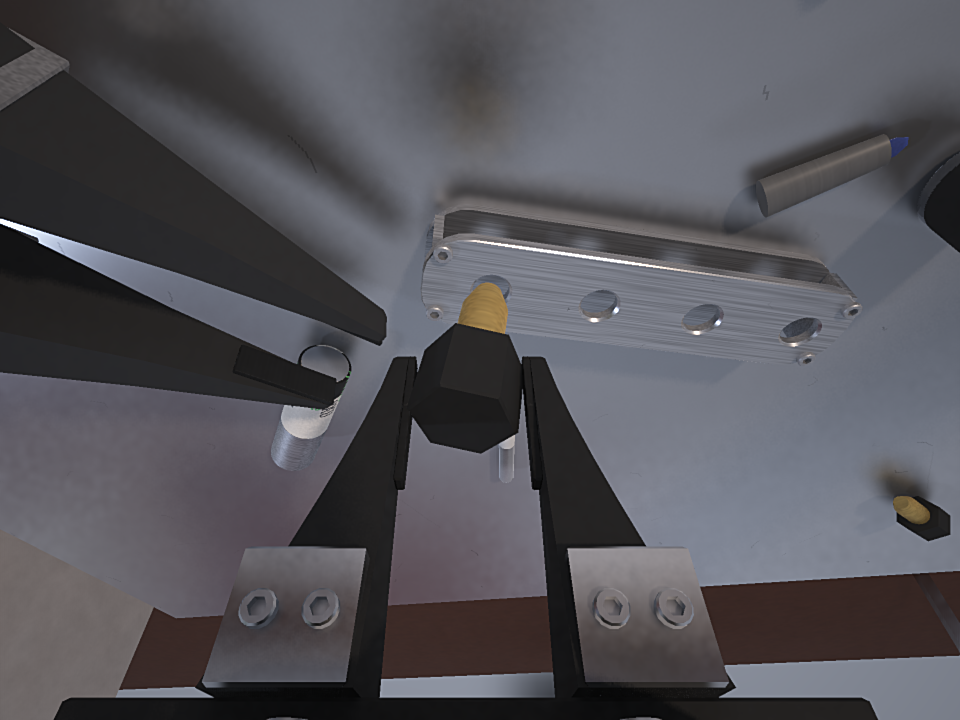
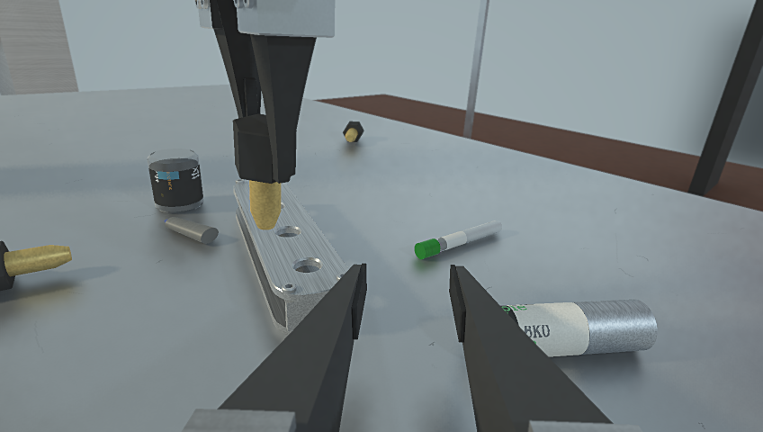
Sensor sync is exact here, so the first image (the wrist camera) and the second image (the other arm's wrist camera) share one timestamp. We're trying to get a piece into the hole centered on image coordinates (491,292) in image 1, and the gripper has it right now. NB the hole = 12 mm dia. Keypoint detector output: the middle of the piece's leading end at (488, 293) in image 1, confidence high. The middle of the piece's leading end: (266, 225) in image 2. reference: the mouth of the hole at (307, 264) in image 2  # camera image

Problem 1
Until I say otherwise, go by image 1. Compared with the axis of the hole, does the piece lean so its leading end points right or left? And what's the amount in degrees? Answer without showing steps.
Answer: Right, 8 degrees
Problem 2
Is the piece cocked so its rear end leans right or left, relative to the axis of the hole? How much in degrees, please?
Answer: Left, 8 degrees
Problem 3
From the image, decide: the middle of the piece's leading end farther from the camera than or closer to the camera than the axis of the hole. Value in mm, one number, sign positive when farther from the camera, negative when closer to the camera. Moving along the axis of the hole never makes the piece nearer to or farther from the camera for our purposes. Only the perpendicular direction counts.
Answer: -18.4
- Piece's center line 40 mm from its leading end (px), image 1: (463, 414)
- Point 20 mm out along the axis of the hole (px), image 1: (492, 334)
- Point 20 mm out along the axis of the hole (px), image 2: (306, 224)
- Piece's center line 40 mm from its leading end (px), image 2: (264, 129)
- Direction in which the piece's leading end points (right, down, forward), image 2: [-0.12, 0.85, 0.51]
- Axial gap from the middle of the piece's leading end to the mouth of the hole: 24.1 mm
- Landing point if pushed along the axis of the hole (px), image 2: (269, 277)
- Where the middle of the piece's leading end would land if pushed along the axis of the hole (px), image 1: (486, 242)
